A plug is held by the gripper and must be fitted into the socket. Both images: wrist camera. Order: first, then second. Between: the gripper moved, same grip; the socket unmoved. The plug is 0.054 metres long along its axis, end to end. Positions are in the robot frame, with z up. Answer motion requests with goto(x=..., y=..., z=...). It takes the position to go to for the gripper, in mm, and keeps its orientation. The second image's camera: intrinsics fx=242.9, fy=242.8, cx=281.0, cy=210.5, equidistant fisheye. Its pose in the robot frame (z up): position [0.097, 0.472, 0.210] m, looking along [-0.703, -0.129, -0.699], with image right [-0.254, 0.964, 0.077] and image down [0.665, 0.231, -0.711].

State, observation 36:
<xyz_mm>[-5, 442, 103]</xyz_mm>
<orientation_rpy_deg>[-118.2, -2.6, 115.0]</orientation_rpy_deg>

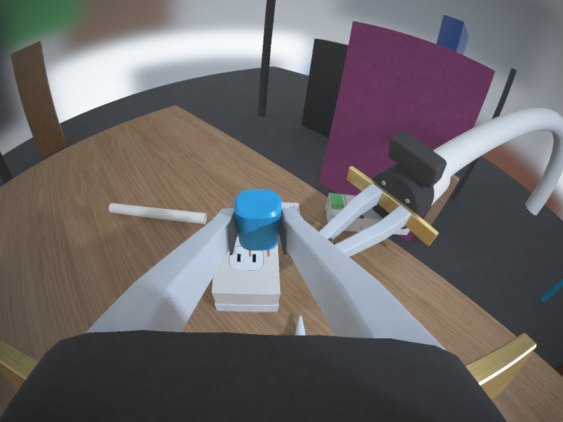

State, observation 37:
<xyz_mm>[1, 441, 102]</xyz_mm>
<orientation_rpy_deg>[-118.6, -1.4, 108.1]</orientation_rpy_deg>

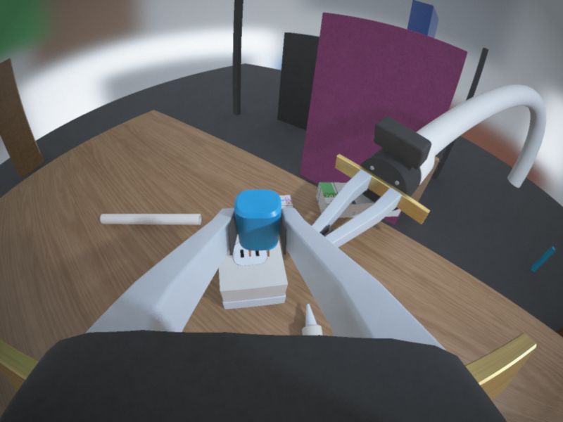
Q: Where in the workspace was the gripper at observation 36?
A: [-5, 442, 103]

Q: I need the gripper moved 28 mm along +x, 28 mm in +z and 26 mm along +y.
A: goto(x=29, y=467, z=130)

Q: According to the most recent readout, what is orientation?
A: [-118.6, -1.4, 108.1]
